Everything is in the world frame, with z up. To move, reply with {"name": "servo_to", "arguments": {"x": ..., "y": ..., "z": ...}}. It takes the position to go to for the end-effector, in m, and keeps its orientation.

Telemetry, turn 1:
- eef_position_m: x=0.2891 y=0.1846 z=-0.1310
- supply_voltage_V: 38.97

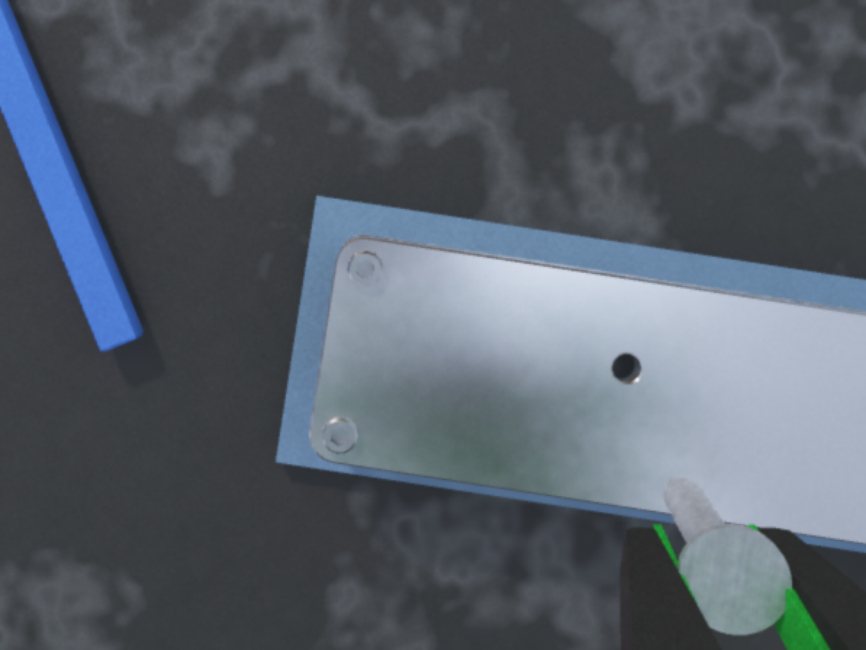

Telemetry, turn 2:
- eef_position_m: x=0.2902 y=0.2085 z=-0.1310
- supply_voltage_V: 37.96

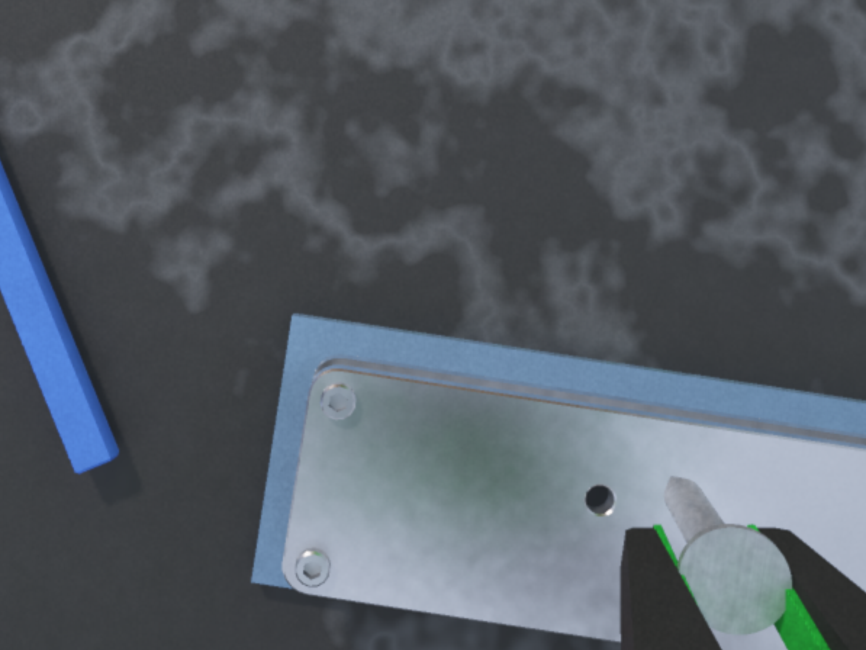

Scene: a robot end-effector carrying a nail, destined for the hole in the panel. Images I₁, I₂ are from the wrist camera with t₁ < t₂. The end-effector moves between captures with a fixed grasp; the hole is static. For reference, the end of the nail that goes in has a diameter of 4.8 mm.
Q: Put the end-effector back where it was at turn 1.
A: {"name": "servo_to", "arguments": {"x": 0.2891, "y": 0.1846, "z": -0.1310}}
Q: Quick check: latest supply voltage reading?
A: 37.96 V
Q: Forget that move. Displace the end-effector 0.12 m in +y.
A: {"name": "servo_to", "arguments": {"x": 0.2902, "y": 0.3285, "z": -0.1310}}
